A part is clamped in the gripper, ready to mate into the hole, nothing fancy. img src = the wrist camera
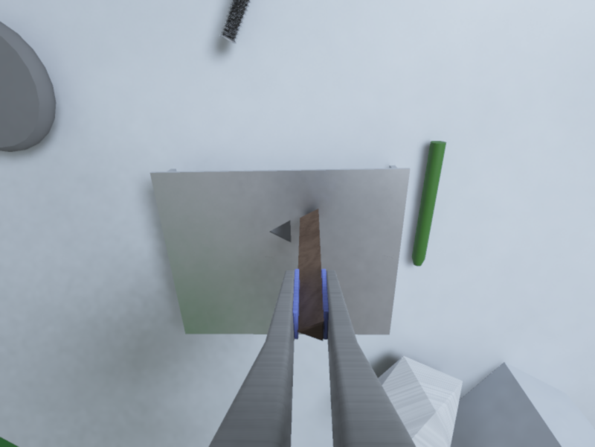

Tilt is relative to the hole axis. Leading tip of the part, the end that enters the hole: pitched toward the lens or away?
Toward the lens
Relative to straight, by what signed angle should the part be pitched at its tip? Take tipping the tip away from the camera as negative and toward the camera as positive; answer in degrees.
-11°
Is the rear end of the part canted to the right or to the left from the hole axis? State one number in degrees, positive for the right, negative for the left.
1
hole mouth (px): [283, 231]
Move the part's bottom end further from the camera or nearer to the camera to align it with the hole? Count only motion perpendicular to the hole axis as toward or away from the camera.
further
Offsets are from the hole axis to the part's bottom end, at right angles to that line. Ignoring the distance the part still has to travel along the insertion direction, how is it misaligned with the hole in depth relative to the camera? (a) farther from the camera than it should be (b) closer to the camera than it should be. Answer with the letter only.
b
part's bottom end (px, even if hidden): [312, 217]
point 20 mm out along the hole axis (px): [280, 250]
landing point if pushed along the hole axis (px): [312, 214]
